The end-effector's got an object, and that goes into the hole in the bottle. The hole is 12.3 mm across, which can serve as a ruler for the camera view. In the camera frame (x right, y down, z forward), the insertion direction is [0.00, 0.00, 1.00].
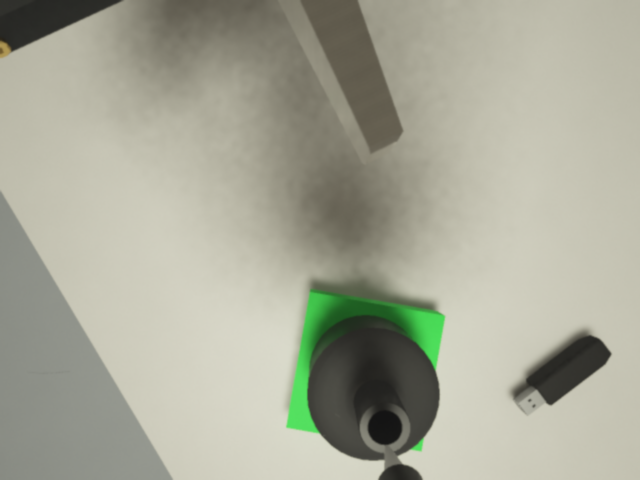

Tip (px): [387, 447]
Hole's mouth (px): [385, 427]
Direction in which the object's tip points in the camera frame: [0.00, 0.00, 1.00]
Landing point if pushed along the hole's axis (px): [384, 438]
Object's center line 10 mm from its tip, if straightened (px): [393, 466]
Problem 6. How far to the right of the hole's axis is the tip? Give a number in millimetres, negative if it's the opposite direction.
-1.4
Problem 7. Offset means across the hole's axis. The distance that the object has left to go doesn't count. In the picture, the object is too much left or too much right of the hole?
Too much left
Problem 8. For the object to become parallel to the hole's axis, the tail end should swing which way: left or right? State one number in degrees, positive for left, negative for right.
0
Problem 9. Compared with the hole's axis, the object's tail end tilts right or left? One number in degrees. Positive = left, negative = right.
0
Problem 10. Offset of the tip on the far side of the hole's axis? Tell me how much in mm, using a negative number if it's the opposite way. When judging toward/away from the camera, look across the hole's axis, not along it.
3.5
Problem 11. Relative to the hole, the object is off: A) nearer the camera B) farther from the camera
B
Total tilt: 0°
